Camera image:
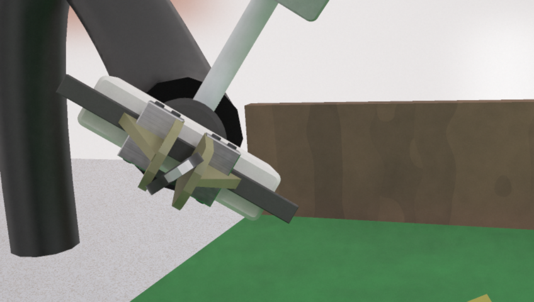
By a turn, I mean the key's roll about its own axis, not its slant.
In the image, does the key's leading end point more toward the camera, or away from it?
Toward

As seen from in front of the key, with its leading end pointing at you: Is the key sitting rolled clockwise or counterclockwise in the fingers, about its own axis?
Clockwise

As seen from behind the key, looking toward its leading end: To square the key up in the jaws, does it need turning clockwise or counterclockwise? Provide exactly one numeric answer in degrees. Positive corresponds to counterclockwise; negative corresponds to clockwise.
-27

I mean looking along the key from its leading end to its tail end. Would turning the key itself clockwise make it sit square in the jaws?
No
